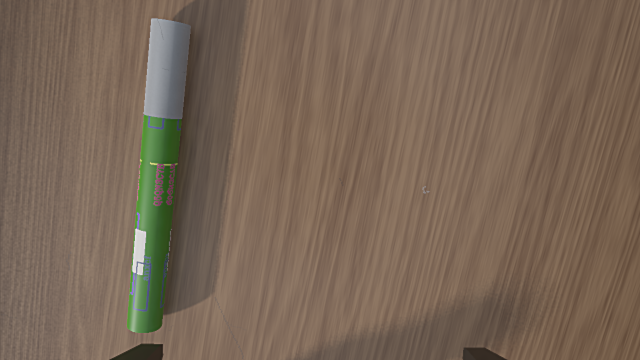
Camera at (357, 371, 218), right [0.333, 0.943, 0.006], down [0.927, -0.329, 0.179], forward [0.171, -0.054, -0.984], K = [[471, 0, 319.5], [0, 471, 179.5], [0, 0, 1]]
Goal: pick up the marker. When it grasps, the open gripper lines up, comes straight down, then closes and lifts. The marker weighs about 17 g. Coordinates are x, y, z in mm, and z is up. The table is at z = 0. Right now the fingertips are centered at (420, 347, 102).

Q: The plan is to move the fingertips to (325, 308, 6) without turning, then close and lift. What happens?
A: It's held firmly, and lifts cleanly.

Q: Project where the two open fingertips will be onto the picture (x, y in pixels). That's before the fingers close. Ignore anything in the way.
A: (66, 71) and (249, 74)

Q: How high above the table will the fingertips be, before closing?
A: 6 mm
